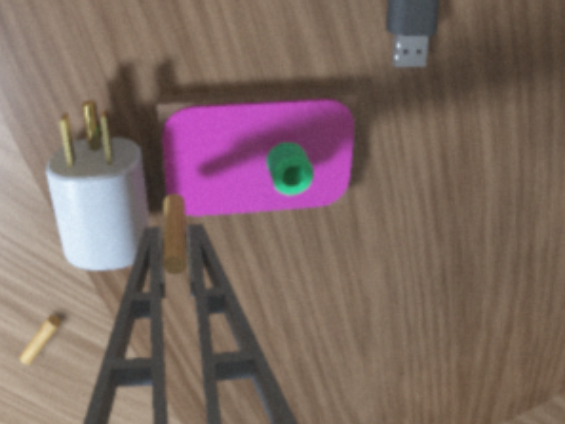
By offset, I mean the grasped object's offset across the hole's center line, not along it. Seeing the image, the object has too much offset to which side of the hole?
The left
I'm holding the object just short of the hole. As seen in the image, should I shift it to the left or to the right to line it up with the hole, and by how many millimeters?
To the right, 39.8 mm
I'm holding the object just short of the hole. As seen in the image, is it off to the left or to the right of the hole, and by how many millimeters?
To the left, 39.8 mm
